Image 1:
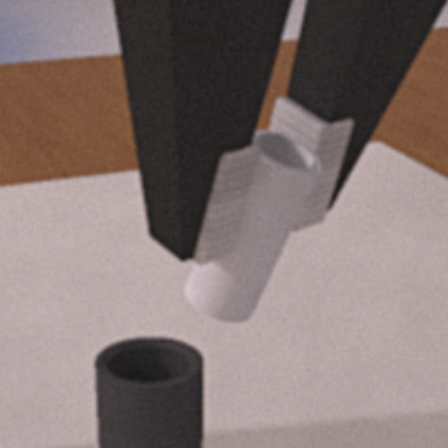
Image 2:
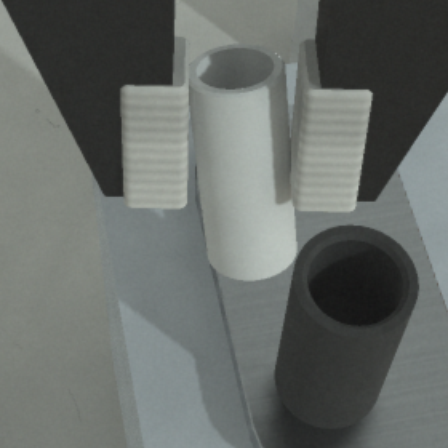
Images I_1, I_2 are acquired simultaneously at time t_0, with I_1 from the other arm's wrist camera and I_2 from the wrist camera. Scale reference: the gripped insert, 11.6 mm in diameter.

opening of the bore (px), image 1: (149,360)

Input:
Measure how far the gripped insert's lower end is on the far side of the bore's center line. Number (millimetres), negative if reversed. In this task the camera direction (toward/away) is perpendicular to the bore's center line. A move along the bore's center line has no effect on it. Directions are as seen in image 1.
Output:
+9.1

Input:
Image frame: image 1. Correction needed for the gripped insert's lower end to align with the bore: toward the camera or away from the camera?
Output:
toward
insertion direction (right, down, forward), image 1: [-0.01, 0.88, 0.48]
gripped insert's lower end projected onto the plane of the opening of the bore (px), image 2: (249,272)
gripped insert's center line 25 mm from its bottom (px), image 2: (236,87)
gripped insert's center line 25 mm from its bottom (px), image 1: (278,166)

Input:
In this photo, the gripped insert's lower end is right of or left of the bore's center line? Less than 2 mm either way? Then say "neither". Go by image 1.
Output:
right

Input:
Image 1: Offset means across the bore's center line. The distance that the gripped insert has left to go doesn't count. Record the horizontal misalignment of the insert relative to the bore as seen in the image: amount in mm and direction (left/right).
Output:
11.0 mm right
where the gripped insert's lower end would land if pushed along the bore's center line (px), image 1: (219,334)

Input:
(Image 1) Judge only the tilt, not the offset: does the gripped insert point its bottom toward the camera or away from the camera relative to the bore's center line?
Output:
away

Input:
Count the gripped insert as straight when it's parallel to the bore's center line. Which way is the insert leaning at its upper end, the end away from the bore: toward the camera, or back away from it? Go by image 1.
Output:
Toward the camera
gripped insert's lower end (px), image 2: (251,250)
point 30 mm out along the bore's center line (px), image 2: (391,155)

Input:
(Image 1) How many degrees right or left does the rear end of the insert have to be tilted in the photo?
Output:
19° left.
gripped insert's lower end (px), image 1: (219,299)
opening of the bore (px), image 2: (355,279)
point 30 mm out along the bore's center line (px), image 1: (145,172)
